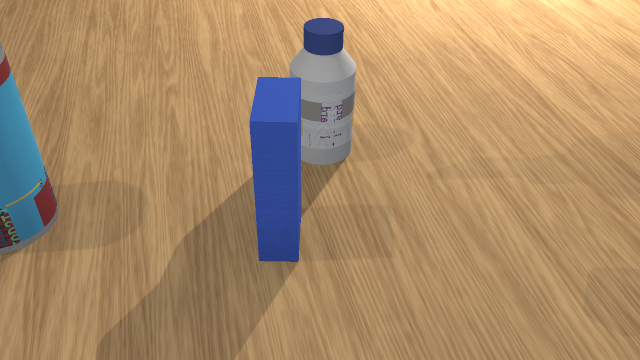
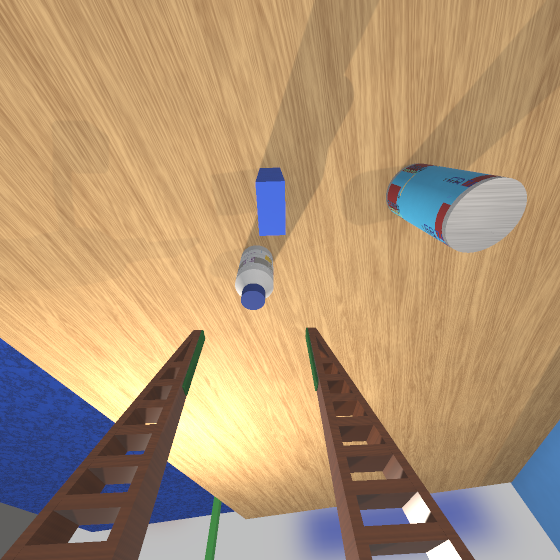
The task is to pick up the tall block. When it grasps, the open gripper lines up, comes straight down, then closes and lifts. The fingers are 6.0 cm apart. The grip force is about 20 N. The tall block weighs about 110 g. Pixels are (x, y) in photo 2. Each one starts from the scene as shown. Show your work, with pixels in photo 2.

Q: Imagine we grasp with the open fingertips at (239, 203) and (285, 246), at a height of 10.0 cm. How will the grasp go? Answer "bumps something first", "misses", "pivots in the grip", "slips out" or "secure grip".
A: Way in: clear.
The fingers overlap it by 0.5 cm from their tips.
They meet a corner or a slope.
That's too steep for friction to hold.
Answer: slips out

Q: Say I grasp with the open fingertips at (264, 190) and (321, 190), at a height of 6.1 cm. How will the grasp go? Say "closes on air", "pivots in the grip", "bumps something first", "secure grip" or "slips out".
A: Way in: a finger hits the tall block at (262, 203).
Answer: bumps something first

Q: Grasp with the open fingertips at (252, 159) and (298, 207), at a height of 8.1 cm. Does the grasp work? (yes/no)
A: Way in: clear.
The fingers overlap it by 2.4 cm from their tips.
They meet a corner or a slope.
That's too steep for friction to hold.
Answer: no
